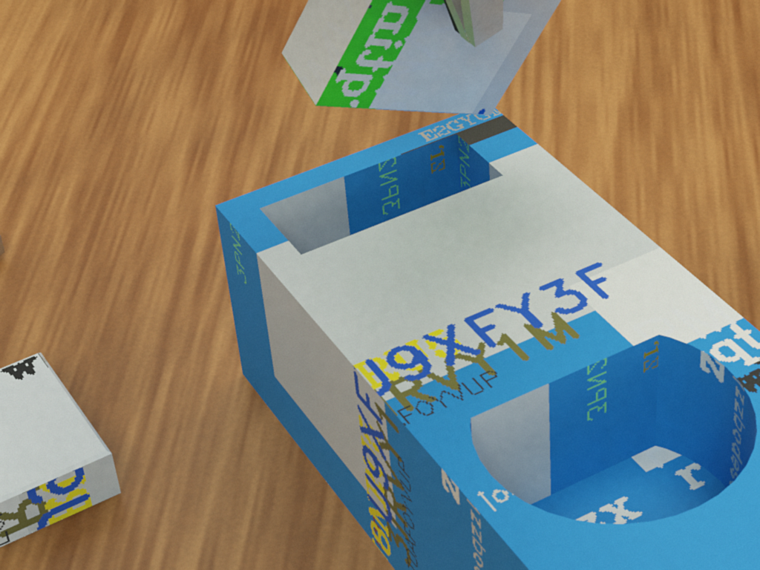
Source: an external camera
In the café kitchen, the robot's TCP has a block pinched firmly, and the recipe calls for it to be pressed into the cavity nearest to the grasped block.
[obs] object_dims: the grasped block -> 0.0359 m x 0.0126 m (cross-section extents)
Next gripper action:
Tilt the block's top 30 deg left, pivoting on its leading end. Shift the block 2 mm left. Then push it straight in.
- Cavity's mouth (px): (381, 191)
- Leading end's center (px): (387, 88)
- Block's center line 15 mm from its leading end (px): (428, 14)
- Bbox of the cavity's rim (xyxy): [259, 133, 503, 254]
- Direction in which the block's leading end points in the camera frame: [-0.43, 0.70, 0.57]
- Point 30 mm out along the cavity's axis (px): (368, 38)

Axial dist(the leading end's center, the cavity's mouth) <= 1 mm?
No
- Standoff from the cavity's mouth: 21 mm
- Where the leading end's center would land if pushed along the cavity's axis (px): (395, 192)
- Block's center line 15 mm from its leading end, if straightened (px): (380, 6)
